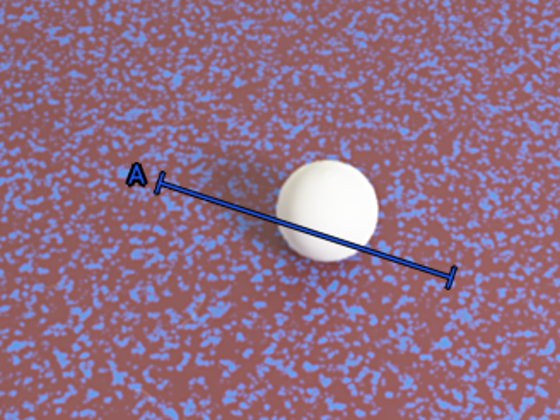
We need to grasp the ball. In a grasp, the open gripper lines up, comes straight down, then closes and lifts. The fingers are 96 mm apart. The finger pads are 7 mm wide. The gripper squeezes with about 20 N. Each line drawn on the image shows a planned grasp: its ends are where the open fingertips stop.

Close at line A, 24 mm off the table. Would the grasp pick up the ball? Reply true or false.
false
